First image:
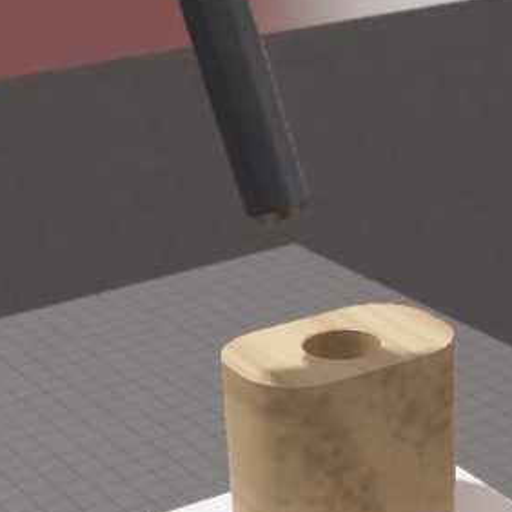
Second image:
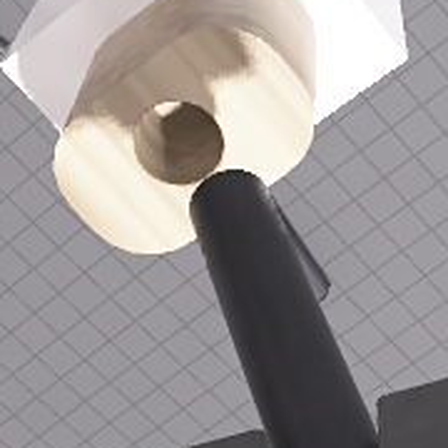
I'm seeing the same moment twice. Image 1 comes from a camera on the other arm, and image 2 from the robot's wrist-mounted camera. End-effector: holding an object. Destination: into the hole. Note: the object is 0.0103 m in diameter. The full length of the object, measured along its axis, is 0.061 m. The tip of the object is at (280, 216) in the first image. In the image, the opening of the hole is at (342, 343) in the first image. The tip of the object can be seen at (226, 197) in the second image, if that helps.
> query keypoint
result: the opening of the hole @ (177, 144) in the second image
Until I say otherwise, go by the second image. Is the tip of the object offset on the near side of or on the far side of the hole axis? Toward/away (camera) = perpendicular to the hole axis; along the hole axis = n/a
near side
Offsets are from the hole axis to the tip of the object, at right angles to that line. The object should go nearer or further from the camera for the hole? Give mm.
Further, 4.8 mm.
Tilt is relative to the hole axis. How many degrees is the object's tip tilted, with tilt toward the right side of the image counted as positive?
-16°
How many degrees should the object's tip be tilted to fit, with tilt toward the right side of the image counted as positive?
16°
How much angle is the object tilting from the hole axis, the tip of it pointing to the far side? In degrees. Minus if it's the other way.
-2
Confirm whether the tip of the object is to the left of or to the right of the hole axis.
right
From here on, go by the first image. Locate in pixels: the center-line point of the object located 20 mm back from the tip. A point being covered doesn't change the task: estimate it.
(242, 91)
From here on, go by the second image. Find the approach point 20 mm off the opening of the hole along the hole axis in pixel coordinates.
(163, 210)
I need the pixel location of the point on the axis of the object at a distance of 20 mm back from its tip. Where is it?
(262, 289)
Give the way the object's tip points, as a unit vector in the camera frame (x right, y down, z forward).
[-0.33, -0.54, 0.78]
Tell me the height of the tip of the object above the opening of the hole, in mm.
22.6
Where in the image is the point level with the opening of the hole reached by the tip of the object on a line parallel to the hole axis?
(237, 123)
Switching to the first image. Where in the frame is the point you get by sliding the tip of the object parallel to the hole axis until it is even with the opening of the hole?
(288, 350)
